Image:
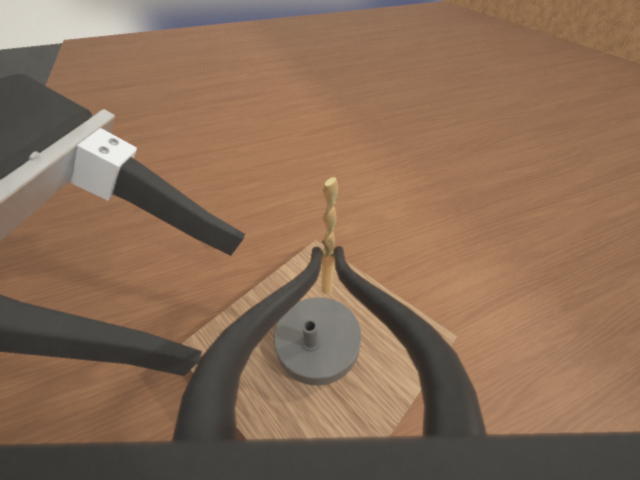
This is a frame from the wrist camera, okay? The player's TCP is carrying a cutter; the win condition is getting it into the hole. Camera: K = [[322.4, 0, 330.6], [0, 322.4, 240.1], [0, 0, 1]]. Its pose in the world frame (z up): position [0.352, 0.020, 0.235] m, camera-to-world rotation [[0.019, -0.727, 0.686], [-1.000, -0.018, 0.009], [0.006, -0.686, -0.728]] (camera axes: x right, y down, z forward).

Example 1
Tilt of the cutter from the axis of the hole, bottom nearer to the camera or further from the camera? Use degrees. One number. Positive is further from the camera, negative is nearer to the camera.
+3

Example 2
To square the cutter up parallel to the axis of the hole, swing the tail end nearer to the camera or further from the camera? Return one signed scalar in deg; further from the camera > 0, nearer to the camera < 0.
+3

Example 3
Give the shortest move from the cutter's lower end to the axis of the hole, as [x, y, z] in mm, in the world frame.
[-4.8, 10.5, 0.0]

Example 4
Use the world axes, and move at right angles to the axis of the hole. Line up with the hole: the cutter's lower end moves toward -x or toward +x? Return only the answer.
-x

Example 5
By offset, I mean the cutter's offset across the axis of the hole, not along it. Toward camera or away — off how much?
4 mm away from the camera.

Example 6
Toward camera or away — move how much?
4 mm toward the camera.

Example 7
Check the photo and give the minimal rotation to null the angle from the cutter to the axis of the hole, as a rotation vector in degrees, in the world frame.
[-1, 3, 0]

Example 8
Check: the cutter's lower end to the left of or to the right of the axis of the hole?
Right

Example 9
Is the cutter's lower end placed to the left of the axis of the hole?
No
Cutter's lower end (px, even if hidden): [326, 289]
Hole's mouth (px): [309, 325]
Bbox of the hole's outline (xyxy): [304, 321, 315, 330]
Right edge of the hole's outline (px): [315, 325]
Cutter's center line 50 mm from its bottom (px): [328, 230]
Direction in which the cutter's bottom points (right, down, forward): [-0.03, 0.65, 0.76]
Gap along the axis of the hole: 33 mm
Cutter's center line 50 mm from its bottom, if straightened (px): [326, 226]
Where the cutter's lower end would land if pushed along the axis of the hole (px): [326, 319]
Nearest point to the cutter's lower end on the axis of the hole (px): [307, 296]
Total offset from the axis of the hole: 12 mm
